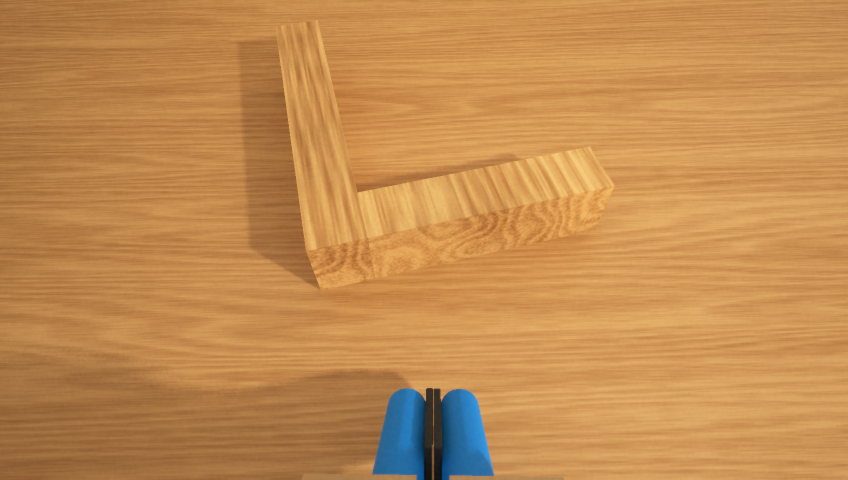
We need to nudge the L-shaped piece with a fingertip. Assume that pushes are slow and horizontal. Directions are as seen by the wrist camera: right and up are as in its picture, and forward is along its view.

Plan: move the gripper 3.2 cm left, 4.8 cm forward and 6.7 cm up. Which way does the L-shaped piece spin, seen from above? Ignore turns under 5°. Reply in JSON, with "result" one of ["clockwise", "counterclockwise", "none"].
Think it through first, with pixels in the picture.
The push goes from (433, 421) to (346, 200).
In the picture, it goes mostly up.
The center of mass is at (379, 164).
The push's line passes left of the center of mass.
Pushing up, left of the center of mass, turns it clockwise.
Answer: {"result": "clockwise"}

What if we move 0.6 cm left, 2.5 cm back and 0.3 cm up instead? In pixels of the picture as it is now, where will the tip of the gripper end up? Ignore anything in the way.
(407, 448)

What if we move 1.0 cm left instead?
(397, 421)
